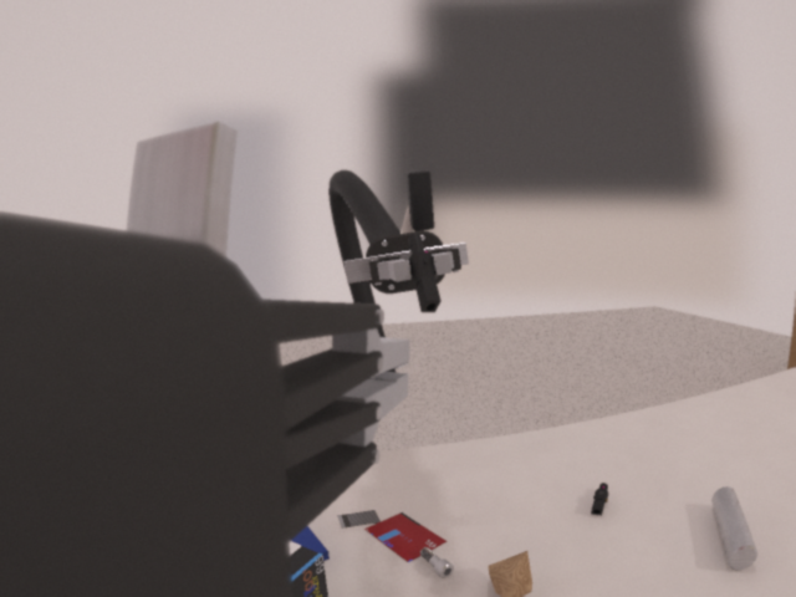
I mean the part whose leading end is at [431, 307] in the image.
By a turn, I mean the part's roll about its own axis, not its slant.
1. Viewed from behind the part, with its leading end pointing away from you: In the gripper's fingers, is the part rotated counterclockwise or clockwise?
counterclockwise

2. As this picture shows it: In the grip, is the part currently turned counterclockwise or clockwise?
clockwise
